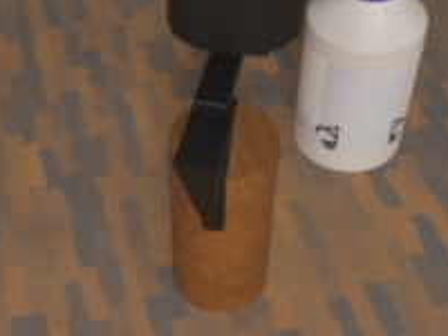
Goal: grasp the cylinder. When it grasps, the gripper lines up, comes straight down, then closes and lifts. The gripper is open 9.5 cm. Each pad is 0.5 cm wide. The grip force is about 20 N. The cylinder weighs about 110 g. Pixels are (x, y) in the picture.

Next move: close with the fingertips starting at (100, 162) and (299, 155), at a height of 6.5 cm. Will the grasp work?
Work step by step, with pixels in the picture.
Way in: clear.
The fingers overlap it by 3.4 cm from their tips.
They meet a corner or a slope.
That's too steep for friction to hold.
Answer: No
